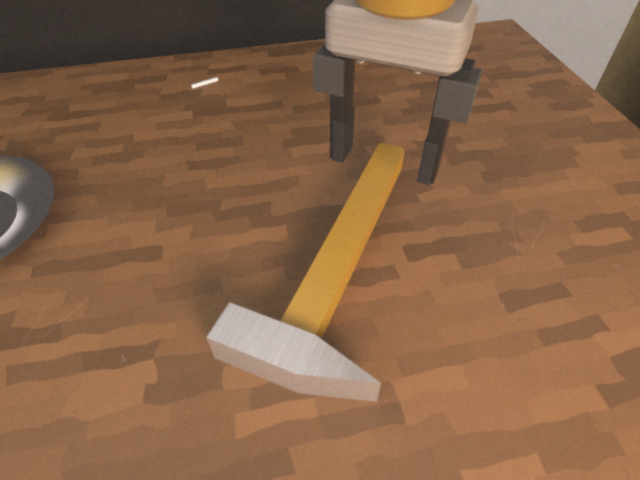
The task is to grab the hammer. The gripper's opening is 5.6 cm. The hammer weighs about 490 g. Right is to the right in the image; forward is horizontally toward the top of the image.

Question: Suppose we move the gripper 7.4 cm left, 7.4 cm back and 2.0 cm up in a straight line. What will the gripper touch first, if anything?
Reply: Nothing
